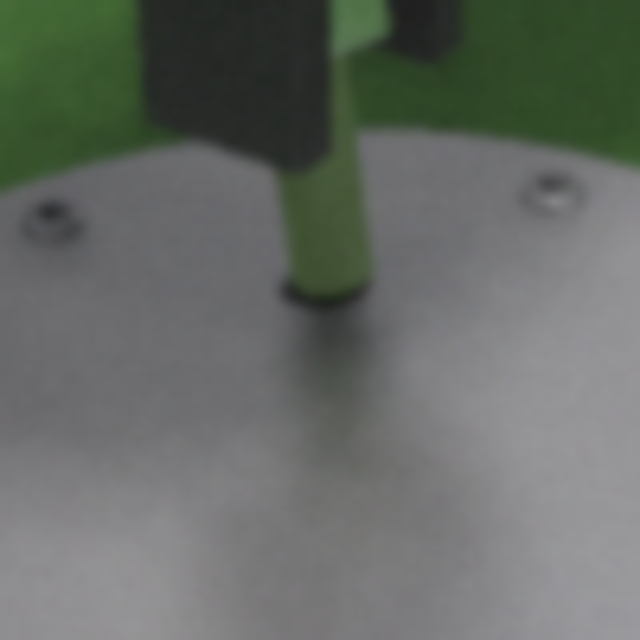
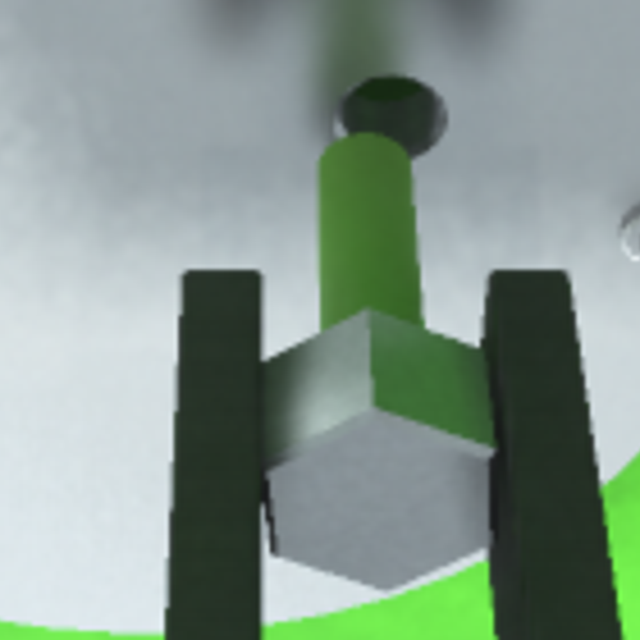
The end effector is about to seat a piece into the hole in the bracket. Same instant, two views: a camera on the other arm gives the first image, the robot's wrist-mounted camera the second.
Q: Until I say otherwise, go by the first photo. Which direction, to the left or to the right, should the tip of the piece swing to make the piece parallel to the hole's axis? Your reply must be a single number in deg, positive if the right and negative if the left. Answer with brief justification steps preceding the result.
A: Tip at (332,271)
10 mm back along its center line: (317,163)
If it were straight, that would be at (323,165)
The difference has a component of 6.4 px to the left
At about 12.84 px/mm, that's 6.4 / 12.84 = 0.5 mm
Its back end leans asin(0.5 / 10) = 3° that way, so its tip points to the right
Answer: -3

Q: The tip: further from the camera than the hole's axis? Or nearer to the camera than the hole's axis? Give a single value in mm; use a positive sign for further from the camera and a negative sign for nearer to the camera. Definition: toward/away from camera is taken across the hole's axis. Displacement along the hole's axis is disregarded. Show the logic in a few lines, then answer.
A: The first photo: tip at (332,271), hole at (323,281)
The second photo: tip at (364,170), hole at (390,119)
Let g be the gap along the axis, d the offset away from the first photo's camera, and s the offset to the right in the first photo
s ≈ 0.8 mm
In the first photo it looks 0.8 mm out along the axis: 0.84 g + 0.55 d = 0.8
In the second photo it looks -2.1 mm across the axis (right is positive): 0.86 d + 0.51 s = -2.1
Solving: g = 2.9 mm, d = -2.9 mm
Answer: -2.9

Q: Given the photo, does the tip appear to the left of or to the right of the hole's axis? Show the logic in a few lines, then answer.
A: Tip at (332,271), hole at (323,281)
Gap along the axis ≈ 2.8 mm
Pushed straight in, it lands at (334,300)
Its miss has a component of 10.1 px to the right
Scale that way ≈ 12.39 px/mm
Offset = 10.1 / 12.39 = 0.8 mm
Answer: right
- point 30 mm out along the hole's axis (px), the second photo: (411,449)
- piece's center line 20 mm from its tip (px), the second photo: (374,370)
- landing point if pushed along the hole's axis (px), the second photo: (363,144)

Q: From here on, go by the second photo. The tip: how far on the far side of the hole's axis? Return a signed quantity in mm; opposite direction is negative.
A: +2.2

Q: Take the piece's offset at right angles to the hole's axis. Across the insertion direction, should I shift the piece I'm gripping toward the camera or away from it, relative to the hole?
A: I should shift it toward the camera.

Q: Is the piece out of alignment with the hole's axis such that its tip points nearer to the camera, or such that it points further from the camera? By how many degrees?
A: 3° further

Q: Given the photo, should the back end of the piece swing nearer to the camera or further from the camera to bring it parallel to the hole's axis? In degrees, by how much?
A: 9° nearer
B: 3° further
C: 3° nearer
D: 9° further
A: B
